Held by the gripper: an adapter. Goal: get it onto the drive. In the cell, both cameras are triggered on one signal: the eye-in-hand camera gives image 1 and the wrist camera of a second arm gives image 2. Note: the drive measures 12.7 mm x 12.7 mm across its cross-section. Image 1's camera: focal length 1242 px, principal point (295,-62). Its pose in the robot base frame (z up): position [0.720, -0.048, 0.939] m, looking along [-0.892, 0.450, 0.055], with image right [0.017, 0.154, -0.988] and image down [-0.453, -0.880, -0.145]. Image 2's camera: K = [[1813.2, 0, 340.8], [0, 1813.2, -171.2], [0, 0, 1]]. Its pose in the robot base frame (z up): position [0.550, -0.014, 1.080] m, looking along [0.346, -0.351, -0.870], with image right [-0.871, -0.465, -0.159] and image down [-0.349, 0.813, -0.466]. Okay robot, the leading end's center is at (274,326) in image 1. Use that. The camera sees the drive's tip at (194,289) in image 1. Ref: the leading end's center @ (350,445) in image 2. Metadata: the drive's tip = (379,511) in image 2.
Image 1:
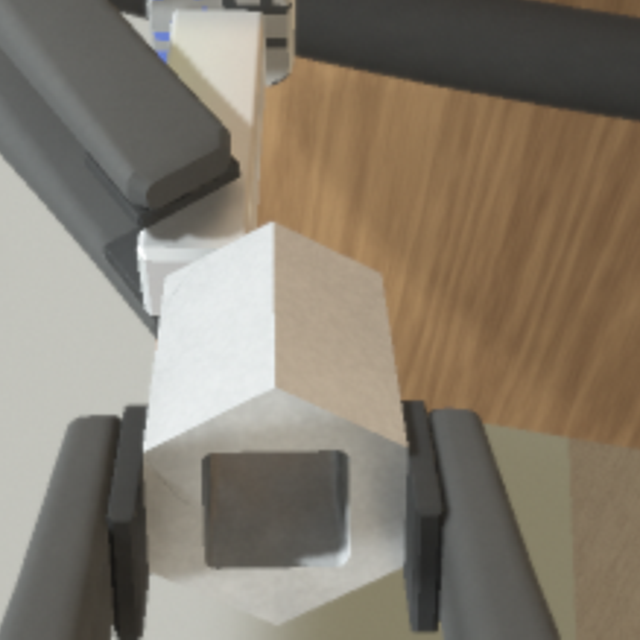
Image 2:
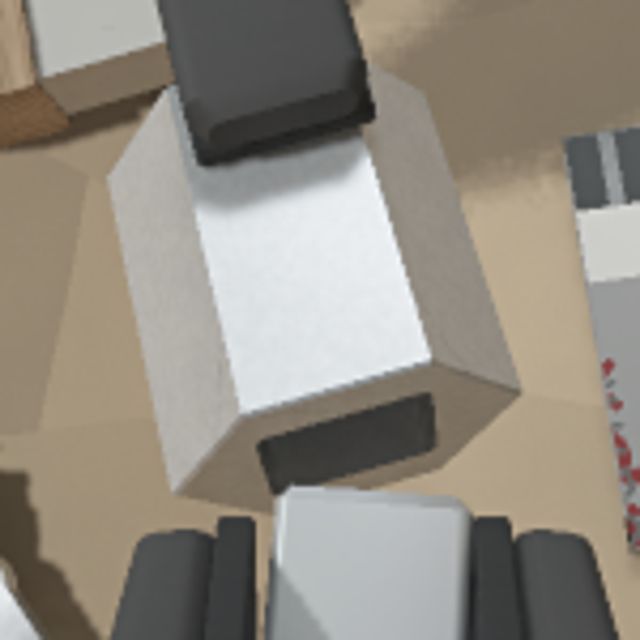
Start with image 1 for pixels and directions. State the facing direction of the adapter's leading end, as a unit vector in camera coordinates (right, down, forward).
[-0.02, -0.33, 0.94]
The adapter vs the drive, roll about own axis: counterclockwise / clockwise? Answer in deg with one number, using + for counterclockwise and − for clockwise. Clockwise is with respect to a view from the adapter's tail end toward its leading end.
0
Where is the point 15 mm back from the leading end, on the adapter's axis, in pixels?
(275,421)
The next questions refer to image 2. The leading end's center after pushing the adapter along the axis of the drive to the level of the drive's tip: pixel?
(342,541)
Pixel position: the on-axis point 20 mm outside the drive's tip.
(398,227)
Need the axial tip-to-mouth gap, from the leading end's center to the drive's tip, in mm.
7 mm
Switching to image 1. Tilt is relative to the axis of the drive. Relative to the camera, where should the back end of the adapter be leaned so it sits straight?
Away from the camera
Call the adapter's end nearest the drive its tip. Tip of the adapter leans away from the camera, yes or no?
Yes
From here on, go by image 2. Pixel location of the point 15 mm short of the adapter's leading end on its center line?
(300,261)
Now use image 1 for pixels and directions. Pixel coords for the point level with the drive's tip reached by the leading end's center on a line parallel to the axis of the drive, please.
(276,275)
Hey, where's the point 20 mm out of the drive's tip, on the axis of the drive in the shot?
(177,454)
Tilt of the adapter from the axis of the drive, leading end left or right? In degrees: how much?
Left, 1°
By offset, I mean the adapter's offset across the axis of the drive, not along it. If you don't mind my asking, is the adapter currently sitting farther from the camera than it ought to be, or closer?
closer
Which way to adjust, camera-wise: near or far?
Far.
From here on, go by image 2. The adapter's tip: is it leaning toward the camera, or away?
toward
